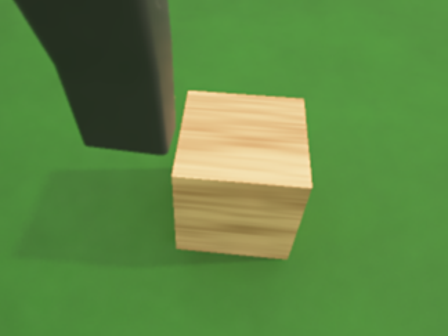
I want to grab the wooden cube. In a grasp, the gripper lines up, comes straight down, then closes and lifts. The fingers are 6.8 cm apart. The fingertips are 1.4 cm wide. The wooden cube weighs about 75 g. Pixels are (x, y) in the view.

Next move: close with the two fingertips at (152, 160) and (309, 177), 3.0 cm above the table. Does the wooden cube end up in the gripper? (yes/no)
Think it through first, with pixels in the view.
Way in: clear.
The fingers overlap it by 2.0 cm from their tips.
Width at the pads: 4.9 cm
Once gripped, the pads press on it head-on.
Weight: about 75 g
Center of mass: (238, 175), 0.1 cm horizontally from the middle of where it's gripped
The pads can hold that.
Answer: yes
